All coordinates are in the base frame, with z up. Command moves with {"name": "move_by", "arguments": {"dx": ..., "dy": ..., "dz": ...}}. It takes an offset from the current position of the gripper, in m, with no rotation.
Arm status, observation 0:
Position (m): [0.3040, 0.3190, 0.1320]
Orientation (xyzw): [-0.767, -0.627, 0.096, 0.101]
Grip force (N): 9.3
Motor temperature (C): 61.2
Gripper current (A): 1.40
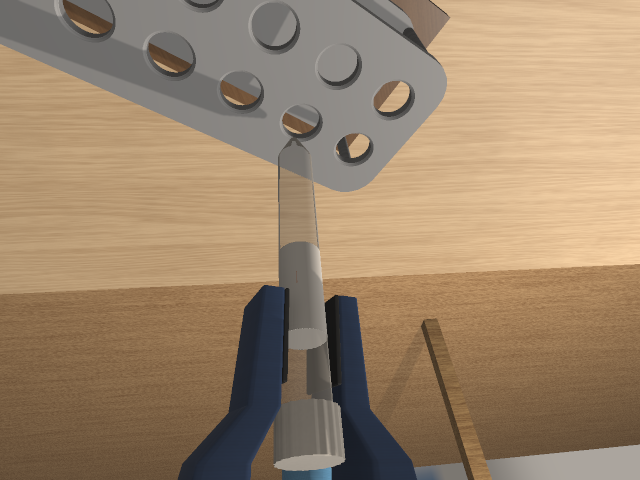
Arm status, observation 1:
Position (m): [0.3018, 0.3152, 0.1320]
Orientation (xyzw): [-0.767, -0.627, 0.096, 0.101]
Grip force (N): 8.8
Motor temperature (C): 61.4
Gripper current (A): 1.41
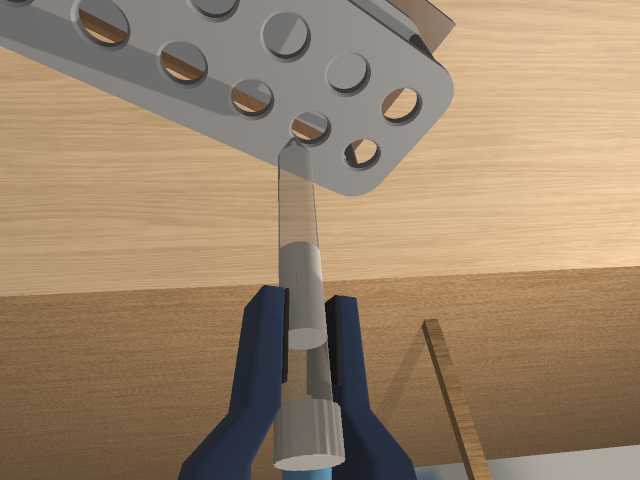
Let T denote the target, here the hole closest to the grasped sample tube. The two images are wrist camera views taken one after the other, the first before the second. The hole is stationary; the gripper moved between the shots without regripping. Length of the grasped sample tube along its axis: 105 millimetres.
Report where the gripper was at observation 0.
[0.3040, 0.3190, 0.1320]
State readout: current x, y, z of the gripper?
[0.3018, 0.3152, 0.1320]
